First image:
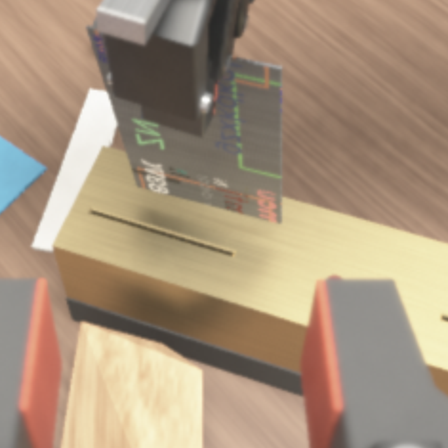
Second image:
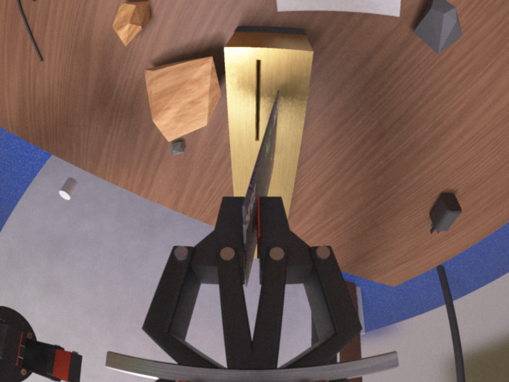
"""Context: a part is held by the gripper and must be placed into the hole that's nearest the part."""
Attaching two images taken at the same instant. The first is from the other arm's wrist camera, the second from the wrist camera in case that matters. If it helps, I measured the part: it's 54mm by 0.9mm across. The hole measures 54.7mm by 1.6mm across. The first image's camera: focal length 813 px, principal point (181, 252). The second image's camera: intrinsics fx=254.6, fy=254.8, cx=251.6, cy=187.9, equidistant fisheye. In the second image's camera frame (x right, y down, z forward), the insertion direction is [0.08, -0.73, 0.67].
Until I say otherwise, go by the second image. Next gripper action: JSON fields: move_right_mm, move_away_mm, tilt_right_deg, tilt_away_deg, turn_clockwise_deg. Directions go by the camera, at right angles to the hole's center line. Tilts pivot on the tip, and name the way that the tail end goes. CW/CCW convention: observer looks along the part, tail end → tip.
{"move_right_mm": -11.6, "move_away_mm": -13.7, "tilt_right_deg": 7, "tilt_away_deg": 3, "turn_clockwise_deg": 0}
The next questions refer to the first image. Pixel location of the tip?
(208, 204)
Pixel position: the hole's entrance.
(160, 231)
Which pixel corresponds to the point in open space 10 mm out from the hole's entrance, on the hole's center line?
(159, 216)
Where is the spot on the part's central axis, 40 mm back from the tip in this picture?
(197, 142)
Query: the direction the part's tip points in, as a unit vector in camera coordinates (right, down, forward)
[0.11, 0.42, 0.90]
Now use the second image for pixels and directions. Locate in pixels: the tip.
(275, 131)
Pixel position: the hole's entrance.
(257, 103)
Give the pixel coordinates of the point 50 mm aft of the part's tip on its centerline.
(261, 188)
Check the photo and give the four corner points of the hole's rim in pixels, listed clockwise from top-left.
(257, 61), (259, 62), (258, 139), (256, 139)
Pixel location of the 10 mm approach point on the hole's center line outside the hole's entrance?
(256, 112)
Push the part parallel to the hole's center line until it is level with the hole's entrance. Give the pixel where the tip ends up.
(275, 124)
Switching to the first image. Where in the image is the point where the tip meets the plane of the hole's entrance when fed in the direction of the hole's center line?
(207, 217)
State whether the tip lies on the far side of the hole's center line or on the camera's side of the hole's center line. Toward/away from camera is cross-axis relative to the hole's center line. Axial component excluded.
Far side
